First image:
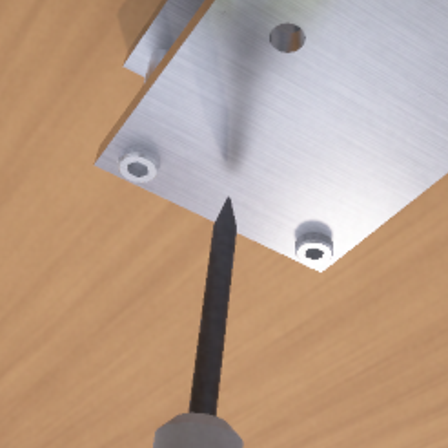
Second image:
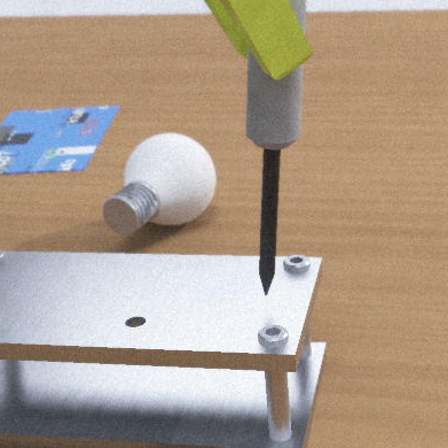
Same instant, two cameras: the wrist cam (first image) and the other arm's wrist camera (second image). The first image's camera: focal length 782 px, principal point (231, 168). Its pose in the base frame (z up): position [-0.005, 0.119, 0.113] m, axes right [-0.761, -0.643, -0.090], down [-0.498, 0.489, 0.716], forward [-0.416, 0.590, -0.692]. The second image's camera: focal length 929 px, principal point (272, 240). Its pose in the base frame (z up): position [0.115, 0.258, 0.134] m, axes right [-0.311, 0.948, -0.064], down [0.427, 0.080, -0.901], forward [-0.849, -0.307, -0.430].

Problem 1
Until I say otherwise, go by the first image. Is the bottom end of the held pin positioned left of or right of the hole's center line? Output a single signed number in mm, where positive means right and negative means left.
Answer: -6.0
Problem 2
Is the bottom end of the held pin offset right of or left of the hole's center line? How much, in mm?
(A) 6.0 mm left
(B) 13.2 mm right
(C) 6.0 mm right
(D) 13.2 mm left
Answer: A
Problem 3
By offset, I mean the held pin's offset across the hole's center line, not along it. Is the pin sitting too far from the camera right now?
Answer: Yes
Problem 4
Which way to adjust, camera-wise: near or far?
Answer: Near.
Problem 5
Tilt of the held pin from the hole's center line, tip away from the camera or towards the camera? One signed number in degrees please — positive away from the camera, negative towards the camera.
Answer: -6
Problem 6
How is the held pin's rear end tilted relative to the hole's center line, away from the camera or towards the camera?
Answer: Away
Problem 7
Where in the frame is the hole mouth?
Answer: (287, 38)
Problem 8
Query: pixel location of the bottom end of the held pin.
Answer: (228, 197)
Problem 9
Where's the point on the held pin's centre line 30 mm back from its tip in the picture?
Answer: (206, 381)
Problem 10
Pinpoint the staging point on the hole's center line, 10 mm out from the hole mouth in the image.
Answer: (284, 87)
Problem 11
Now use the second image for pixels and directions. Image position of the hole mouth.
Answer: (135, 321)
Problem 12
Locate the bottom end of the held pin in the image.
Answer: (265, 295)
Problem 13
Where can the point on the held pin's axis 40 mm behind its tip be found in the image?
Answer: (273, 124)
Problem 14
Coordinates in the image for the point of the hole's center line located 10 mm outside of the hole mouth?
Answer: (129, 282)
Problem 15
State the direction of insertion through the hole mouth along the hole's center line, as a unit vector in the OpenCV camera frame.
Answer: [0.06, 0.90, 0.43]
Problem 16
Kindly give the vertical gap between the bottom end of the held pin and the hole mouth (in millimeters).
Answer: 2.9 mm
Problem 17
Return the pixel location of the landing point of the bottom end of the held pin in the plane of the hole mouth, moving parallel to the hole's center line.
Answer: (266, 306)
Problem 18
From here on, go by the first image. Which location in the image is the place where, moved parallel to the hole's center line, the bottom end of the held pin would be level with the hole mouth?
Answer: (230, 184)
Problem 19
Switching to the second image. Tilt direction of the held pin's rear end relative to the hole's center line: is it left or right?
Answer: Right
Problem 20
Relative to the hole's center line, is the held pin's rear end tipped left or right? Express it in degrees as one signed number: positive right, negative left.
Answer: 6
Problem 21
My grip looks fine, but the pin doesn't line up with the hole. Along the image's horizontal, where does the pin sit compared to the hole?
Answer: To the right of it.
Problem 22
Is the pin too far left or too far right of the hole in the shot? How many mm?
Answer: Right, 29.8 mm
